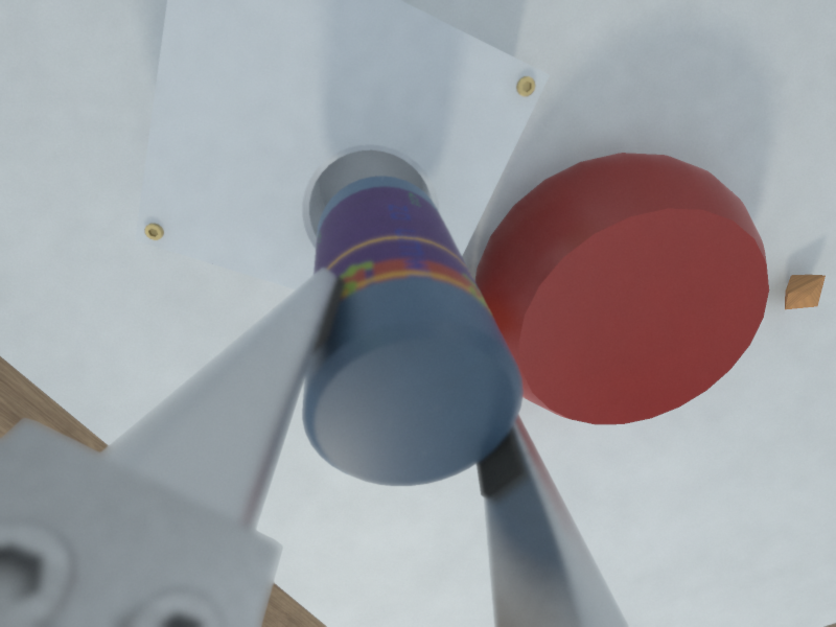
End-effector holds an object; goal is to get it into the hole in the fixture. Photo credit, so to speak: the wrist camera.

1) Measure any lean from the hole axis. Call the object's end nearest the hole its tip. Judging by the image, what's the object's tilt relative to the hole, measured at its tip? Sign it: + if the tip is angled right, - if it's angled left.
-3°

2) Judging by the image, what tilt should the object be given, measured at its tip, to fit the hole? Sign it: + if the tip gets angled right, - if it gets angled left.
3°

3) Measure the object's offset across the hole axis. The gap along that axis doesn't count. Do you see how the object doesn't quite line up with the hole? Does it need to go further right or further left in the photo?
It needs to go further left.

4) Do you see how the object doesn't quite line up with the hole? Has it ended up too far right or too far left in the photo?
It's ended up too far right.

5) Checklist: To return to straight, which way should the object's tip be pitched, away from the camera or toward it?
The tip should be pitched 3° away from the camera.

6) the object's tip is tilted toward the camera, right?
yes

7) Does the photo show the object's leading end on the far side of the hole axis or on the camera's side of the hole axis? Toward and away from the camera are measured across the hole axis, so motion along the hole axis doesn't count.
far side

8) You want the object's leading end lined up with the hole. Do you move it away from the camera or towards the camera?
towards
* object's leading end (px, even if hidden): (380, 235)
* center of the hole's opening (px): (371, 215)
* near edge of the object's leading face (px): (379, 181)
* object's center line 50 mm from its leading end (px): (399, 328)
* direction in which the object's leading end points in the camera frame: [-0.15, -0.54, 0.83]
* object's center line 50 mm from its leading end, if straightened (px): (385, 319)
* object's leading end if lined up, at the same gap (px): (371, 233)
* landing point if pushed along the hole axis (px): (379, 217)
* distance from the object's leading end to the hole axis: 3 mm
